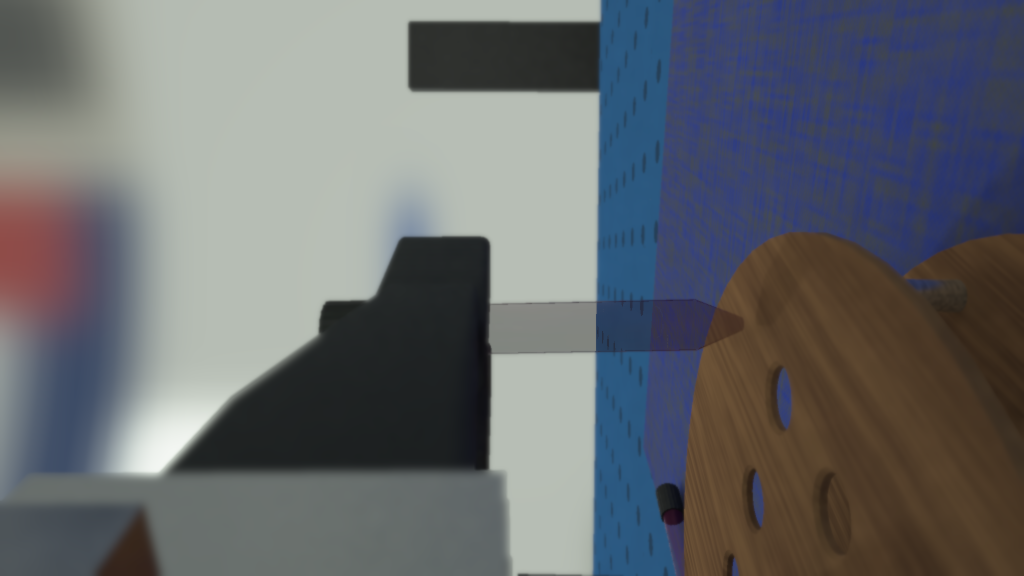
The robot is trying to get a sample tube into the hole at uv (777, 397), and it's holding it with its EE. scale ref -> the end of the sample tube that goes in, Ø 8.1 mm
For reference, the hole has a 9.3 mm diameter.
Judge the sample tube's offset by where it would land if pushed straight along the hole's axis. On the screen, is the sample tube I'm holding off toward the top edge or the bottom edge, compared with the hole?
top
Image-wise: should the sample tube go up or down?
Down
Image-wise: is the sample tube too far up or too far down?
Too far up
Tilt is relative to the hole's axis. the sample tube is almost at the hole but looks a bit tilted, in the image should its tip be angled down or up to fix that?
its tip should be angled down.
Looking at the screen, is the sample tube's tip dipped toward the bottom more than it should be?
No
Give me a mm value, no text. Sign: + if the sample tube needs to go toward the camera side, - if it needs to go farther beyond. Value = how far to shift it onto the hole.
9.4
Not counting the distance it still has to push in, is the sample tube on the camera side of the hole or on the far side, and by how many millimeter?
On the far side, 9.4 mm.
